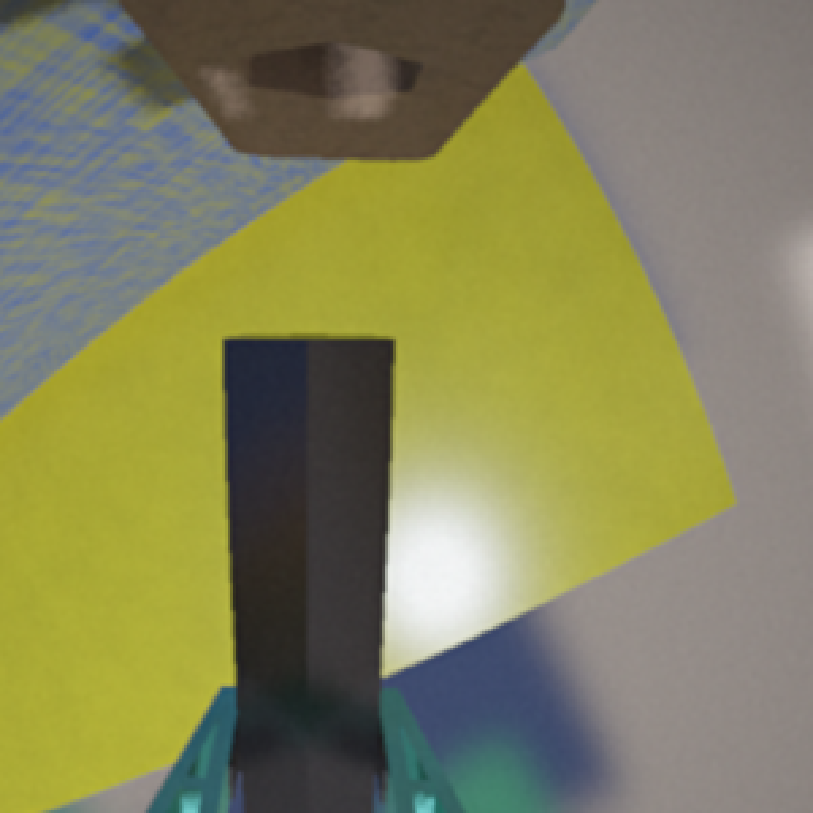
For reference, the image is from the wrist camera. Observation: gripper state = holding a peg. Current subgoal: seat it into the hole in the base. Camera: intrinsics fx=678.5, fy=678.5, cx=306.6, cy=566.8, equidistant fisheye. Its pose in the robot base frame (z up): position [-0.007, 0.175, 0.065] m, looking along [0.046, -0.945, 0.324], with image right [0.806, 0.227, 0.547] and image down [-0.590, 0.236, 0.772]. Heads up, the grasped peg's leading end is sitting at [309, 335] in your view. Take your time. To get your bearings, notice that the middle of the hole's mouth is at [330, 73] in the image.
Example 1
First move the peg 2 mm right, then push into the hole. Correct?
No. Swing the peg's tail end 3° away from the camera, pivoting on its leading end. Then make that move, and push it straight in.
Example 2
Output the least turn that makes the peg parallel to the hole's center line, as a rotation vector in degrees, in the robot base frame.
[3, -1, 2]
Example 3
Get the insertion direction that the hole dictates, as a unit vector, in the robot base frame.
[0.54, 0.17, -0.82]
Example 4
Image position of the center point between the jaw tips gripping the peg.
[309, 703]
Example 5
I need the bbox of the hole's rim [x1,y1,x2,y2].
[239, 43, 422, 97]
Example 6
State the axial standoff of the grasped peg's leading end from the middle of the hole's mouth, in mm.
34 mm
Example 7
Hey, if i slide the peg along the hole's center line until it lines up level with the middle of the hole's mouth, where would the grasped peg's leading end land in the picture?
[315, 73]
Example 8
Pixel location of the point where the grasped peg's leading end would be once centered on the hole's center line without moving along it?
[323, 336]
